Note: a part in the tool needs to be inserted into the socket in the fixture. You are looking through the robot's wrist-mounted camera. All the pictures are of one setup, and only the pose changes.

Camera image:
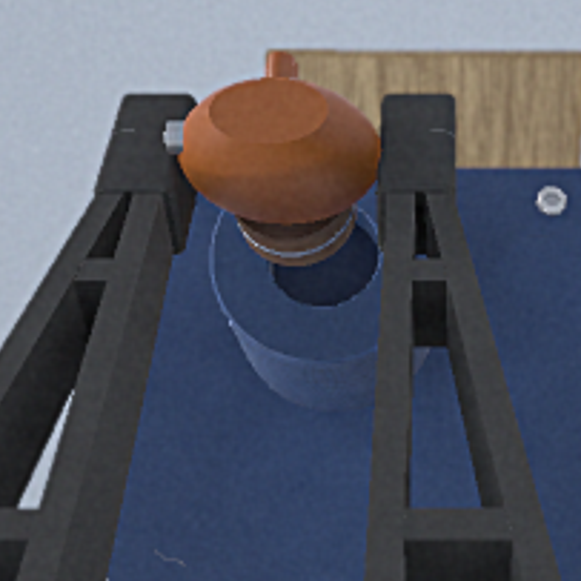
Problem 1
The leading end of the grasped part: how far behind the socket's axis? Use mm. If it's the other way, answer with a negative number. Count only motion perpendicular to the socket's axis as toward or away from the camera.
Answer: 1.4
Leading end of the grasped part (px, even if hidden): (298, 212)
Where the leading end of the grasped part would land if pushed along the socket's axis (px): (307, 244)

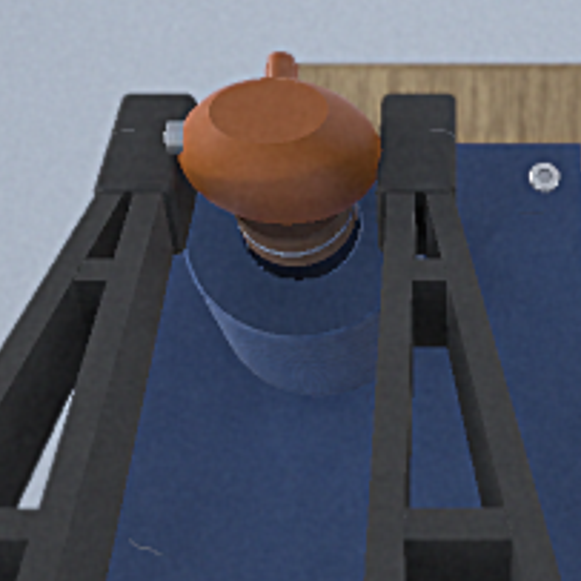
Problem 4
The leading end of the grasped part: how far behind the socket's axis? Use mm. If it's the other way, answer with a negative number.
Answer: 0.1
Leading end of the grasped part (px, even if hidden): (298, 212)
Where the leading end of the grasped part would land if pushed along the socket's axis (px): (301, 223)

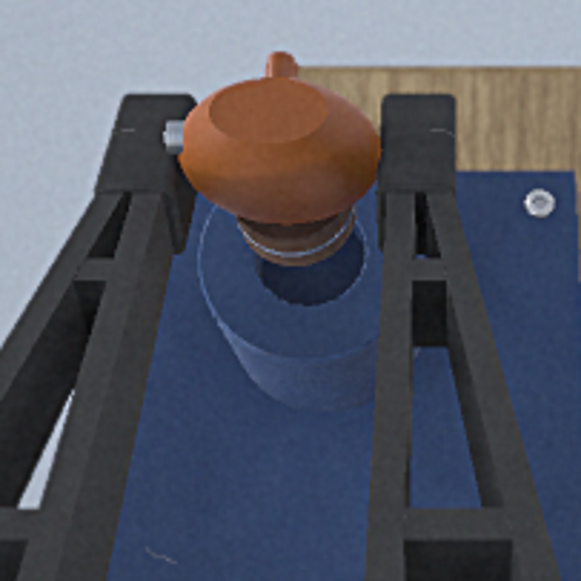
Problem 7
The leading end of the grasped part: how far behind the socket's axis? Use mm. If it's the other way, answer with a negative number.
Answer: 0.0
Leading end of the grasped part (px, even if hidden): (298, 212)
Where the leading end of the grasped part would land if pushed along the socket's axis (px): (310, 252)

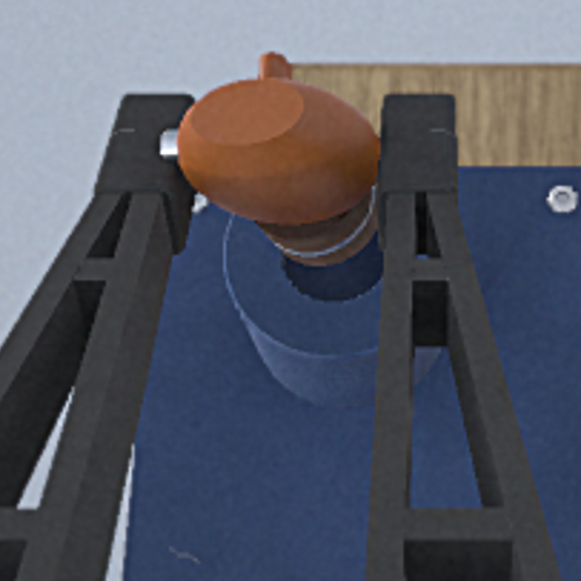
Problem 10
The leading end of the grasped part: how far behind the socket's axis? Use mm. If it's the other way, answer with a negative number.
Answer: -0.1
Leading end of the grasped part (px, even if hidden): (326, 211)
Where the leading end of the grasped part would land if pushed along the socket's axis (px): (335, 248)

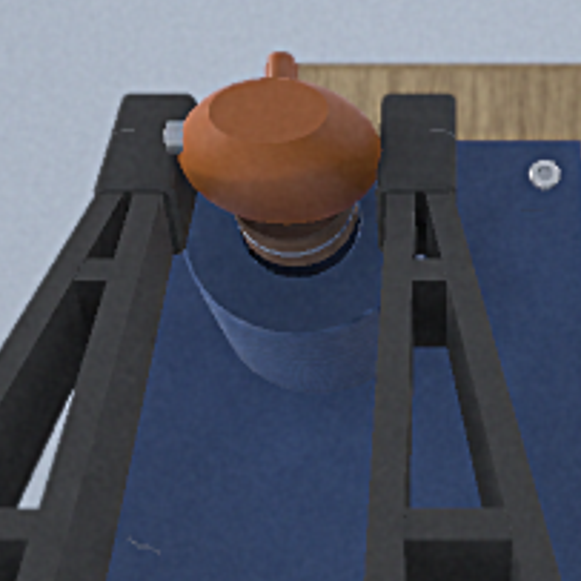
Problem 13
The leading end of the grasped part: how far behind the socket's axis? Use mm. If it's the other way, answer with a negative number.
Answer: -0.1
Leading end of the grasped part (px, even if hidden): (298, 212)
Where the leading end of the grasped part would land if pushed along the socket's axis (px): (301, 220)
